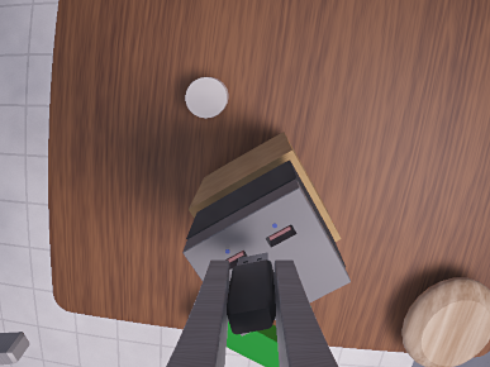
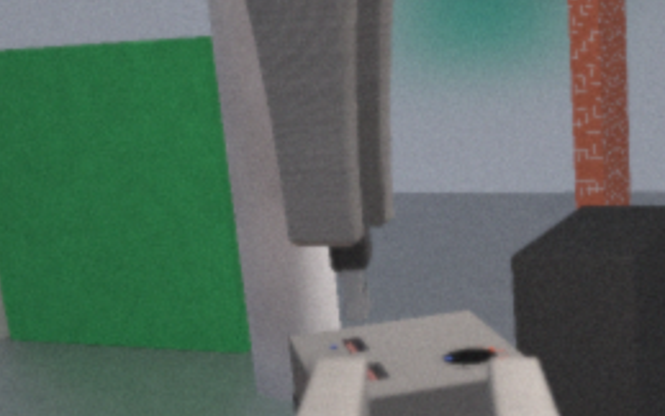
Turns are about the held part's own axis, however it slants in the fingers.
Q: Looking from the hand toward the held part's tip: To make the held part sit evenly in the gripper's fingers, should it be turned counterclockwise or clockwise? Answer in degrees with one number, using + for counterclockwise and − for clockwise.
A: -13.1
